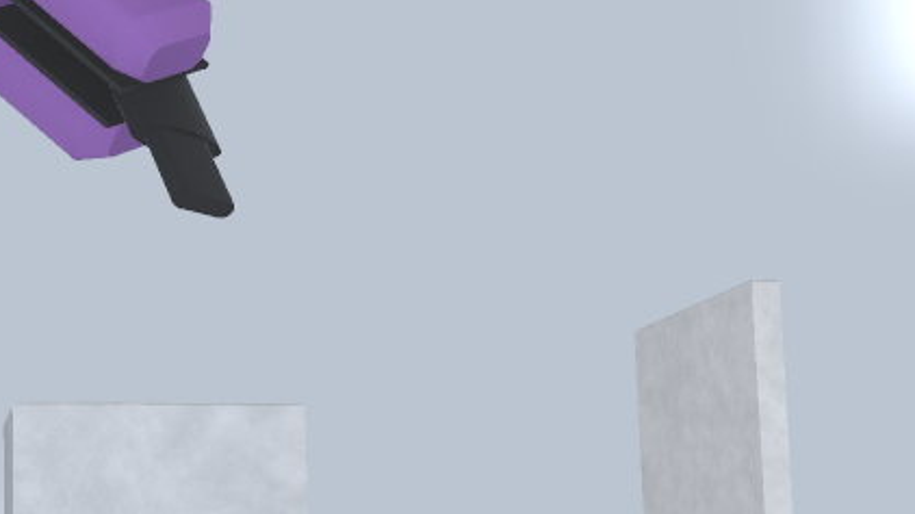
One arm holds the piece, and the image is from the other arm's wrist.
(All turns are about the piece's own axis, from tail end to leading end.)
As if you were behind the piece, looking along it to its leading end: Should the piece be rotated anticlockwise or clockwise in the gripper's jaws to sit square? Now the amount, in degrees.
7° clockwise
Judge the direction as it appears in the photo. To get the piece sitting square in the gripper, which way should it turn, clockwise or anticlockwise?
Anticlockwise
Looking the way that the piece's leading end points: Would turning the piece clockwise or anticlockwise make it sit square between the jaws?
Clockwise
